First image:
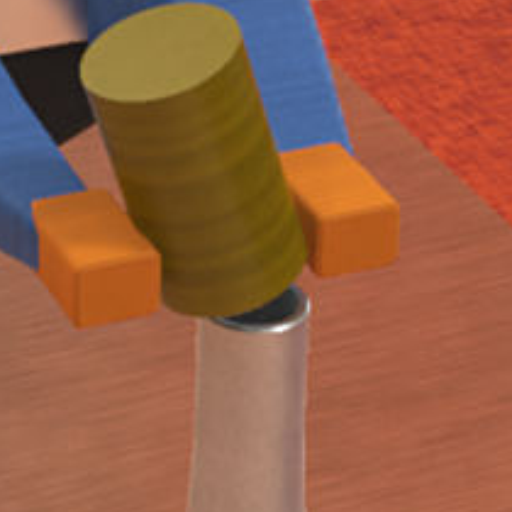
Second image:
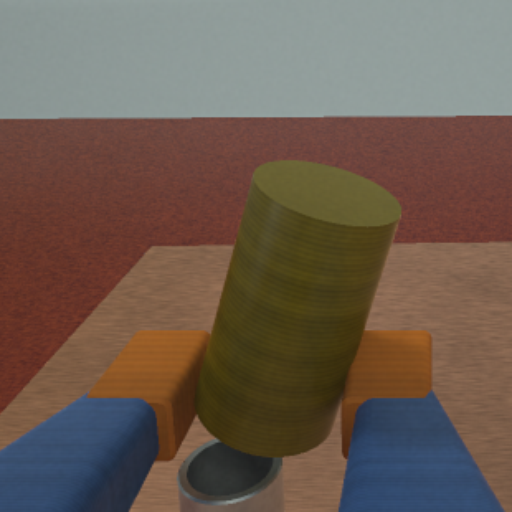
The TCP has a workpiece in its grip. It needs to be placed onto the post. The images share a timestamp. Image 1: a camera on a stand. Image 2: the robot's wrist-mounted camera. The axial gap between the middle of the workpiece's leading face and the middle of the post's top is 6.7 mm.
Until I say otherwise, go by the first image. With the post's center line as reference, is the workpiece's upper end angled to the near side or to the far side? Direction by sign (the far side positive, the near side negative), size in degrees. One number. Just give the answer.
-7
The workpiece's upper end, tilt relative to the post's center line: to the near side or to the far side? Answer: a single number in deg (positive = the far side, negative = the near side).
-7
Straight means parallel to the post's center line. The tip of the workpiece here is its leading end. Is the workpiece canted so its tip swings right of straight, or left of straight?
Right
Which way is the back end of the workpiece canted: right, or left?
It's canted left.
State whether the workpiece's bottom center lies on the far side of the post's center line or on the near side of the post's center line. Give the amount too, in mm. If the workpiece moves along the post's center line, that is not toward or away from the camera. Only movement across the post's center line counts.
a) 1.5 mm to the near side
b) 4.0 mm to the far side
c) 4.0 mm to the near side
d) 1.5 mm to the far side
c
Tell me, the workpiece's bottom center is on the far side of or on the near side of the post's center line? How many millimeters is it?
4.0 mm to the near side
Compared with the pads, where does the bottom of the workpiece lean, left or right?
right
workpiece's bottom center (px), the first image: (230,268)
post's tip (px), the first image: (254,300)
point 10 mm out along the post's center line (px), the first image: (256,226)
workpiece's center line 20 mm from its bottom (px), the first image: (185,129)
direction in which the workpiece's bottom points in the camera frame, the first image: [0.28, 0.81, 0.52]
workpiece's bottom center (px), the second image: (265,407)
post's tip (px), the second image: (230,465)
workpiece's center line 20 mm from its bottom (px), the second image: (305,270)
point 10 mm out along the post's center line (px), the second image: (226,395)
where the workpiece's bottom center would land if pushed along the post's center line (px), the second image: (268,452)
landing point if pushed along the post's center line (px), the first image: (228,318)
